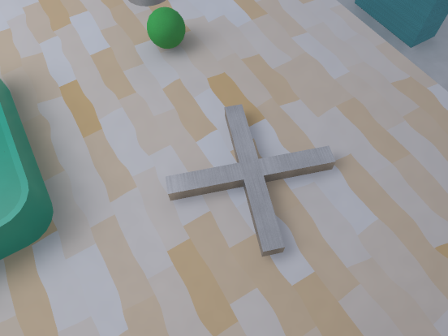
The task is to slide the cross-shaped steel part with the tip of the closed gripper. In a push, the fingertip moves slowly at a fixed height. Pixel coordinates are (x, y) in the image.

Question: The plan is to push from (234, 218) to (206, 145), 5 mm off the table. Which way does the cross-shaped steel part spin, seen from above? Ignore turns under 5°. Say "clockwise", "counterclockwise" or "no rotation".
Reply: clockwise
